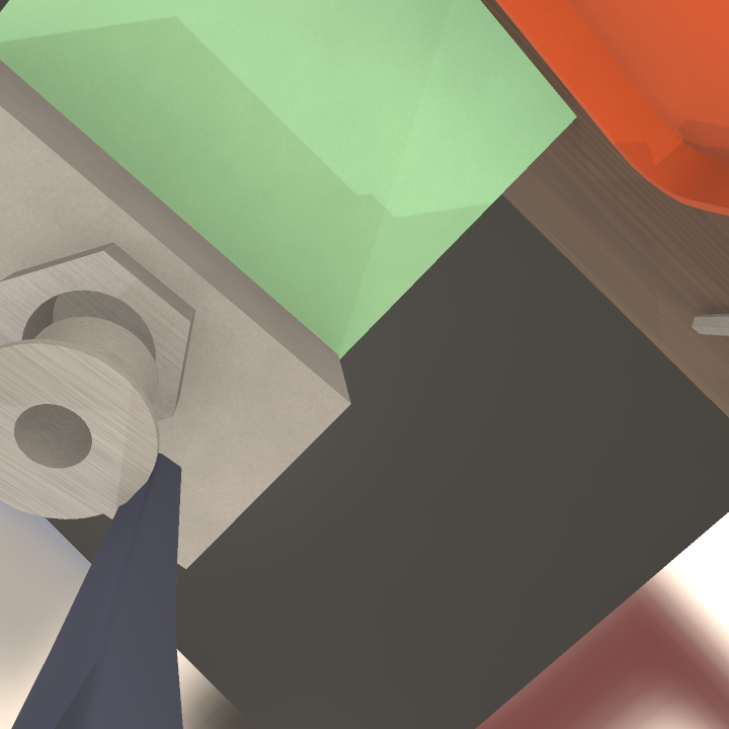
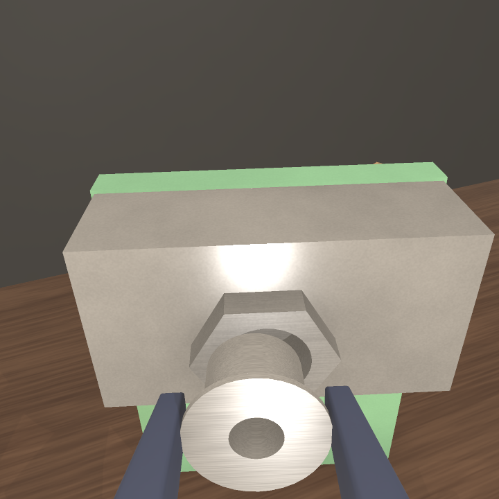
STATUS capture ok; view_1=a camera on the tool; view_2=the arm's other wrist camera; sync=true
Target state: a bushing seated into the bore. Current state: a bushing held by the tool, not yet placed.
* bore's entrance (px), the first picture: (89, 352)
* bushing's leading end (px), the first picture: (93, 376)
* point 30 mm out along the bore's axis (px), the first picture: (49, 405)
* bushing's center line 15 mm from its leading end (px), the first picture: (70, 410)
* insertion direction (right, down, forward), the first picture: [-0.12, -0.34, 0.93]
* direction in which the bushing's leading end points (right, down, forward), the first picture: [-0.05, -0.43, 0.90]
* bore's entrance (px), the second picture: (265, 364)
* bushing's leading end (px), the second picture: (254, 372)
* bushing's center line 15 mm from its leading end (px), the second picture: (255, 409)
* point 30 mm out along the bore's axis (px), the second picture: (273, 450)
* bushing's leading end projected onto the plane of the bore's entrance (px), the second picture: (253, 360)
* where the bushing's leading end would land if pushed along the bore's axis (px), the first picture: (98, 368)

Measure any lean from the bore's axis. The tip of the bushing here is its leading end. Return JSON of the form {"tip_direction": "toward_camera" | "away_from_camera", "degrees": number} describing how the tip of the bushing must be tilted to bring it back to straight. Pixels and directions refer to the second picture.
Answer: {"tip_direction": "toward_camera", "degrees": 7}

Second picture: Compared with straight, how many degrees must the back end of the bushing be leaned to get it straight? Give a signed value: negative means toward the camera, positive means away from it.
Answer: +7°

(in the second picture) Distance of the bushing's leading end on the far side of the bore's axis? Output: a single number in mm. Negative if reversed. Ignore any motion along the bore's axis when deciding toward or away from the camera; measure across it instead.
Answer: -1.9

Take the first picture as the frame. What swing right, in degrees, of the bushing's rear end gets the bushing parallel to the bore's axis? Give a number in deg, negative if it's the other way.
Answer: 4
